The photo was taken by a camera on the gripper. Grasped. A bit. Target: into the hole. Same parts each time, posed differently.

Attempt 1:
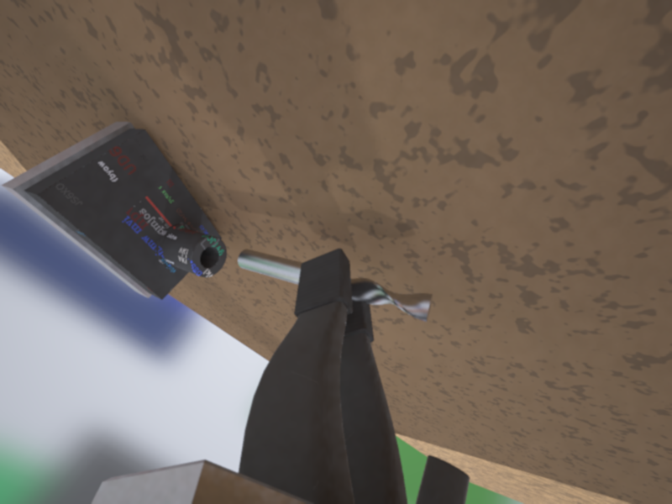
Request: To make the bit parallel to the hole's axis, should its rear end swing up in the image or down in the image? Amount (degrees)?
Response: 2° down

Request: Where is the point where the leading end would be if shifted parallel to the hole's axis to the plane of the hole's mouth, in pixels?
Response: (217, 249)

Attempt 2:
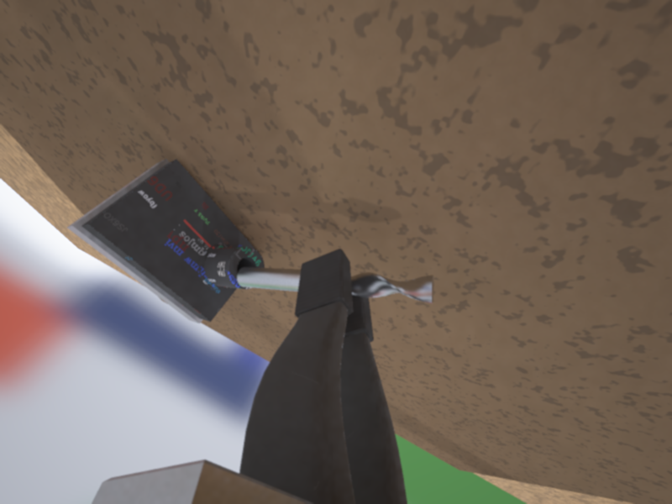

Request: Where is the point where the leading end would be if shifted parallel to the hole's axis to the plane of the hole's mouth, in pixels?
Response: (240, 276)

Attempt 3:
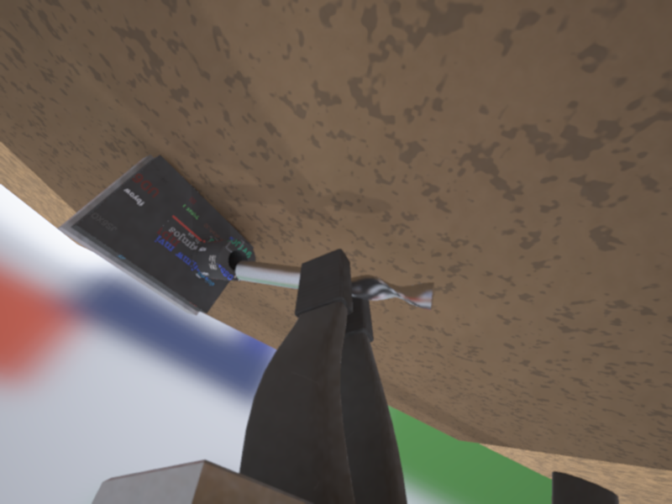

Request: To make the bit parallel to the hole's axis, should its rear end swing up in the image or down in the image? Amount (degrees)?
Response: 4° up

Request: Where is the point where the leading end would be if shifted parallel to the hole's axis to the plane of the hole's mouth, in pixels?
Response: (232, 269)
